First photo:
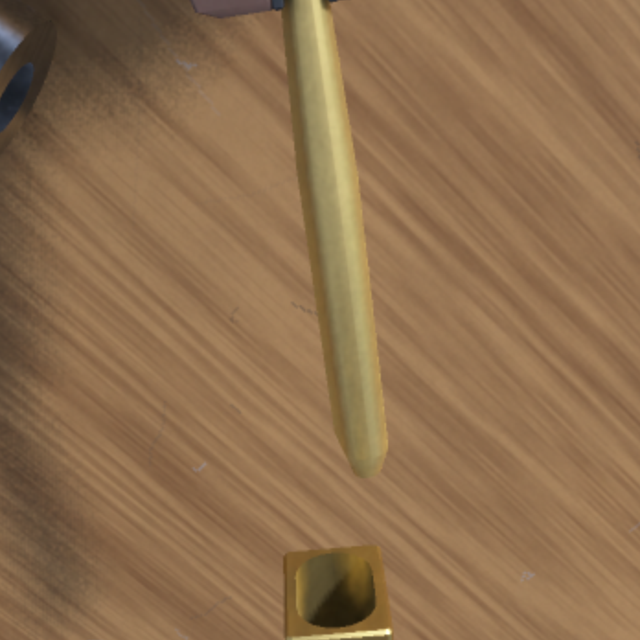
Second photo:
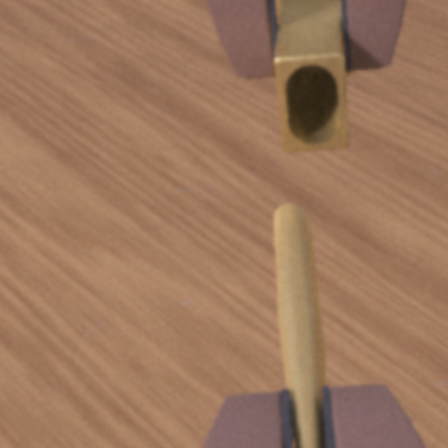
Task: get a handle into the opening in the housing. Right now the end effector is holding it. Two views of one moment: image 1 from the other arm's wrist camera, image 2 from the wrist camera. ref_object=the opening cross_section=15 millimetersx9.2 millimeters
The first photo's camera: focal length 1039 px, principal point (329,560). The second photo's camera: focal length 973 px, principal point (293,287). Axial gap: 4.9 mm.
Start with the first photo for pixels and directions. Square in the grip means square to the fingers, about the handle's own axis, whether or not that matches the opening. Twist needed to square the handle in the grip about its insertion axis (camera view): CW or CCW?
CW
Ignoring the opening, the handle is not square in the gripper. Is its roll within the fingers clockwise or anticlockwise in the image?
Anticlockwise
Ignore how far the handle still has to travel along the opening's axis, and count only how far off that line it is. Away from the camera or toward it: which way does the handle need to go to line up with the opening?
toward
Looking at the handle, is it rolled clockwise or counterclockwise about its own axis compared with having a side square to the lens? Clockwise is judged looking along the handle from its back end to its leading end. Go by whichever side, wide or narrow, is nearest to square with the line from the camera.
counterclockwise
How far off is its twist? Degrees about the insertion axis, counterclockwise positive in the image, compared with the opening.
+9
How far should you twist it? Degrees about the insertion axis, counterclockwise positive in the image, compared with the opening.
-9
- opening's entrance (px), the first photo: (335,588)
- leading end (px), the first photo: (364,465)
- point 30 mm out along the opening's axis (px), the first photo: (314,347)
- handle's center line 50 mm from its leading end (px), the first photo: (310,45)
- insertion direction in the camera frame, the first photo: [0.07, 0.83, 0.56]
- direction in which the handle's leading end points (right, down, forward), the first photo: [0.13, 0.81, 0.57]
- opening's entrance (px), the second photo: (312,105)
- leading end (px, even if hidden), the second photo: (292,220)
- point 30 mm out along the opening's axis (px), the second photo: (311,184)
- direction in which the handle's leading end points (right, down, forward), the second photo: [-0.04, -0.54, 0.84]
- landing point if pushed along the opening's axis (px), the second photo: (293,207)
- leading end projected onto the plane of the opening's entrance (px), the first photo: (366,497)
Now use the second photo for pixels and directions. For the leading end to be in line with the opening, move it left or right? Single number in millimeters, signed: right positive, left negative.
3
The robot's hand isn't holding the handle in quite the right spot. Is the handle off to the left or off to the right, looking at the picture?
It's off to the left.
